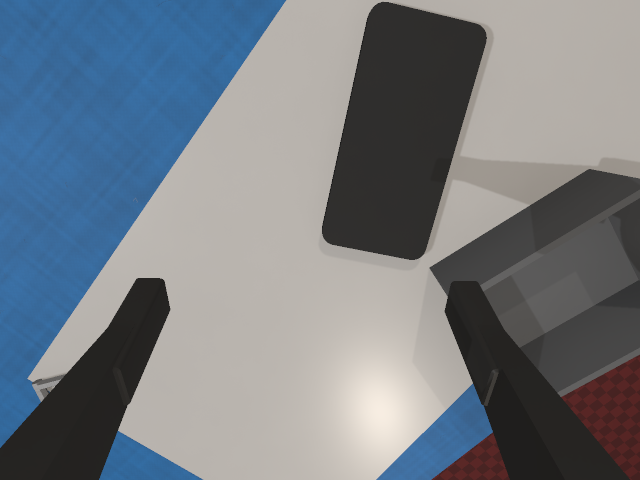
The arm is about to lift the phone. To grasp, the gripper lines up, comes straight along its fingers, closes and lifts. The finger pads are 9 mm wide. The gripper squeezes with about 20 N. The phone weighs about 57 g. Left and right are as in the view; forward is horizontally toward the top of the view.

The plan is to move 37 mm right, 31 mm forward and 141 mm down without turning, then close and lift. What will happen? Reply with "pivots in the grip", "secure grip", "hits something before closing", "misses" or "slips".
hits something before closing

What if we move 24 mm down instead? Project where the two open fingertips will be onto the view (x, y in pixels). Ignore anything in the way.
[191, 266] and [424, 268]

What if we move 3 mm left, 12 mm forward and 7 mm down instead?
[158, 245] and [431, 248]

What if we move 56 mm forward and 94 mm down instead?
[223, 95] and [393, 98]
